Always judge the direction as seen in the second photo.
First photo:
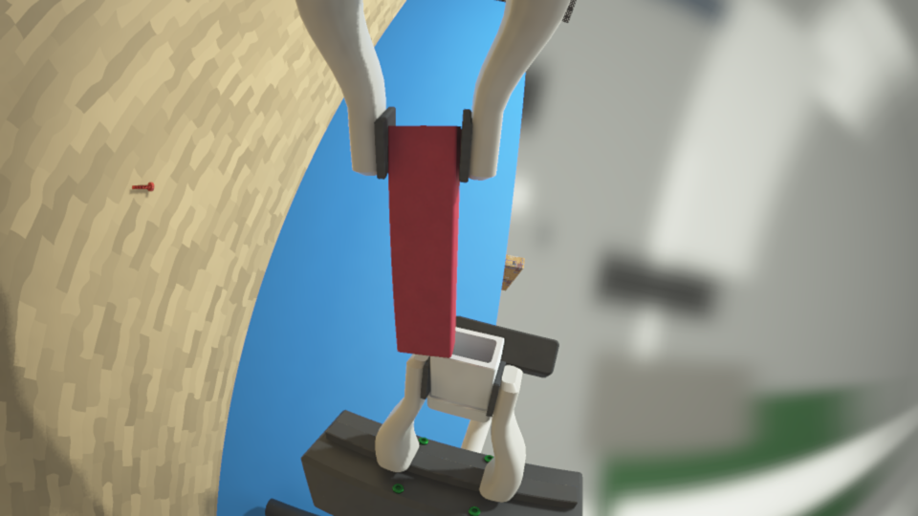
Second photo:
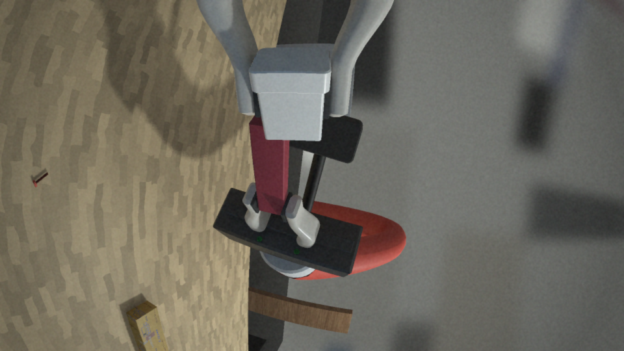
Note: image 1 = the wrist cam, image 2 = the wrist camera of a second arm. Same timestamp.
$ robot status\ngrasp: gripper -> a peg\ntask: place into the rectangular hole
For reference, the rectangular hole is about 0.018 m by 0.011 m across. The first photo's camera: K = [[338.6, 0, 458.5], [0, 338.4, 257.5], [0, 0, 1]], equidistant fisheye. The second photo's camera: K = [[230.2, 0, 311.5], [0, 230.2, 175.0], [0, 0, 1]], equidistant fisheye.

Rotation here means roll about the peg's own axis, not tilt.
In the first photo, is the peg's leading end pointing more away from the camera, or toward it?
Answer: away
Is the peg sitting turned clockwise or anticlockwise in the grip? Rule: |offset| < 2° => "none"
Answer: anticlockwise
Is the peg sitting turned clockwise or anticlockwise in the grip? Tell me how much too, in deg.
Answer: anticlockwise, 7°
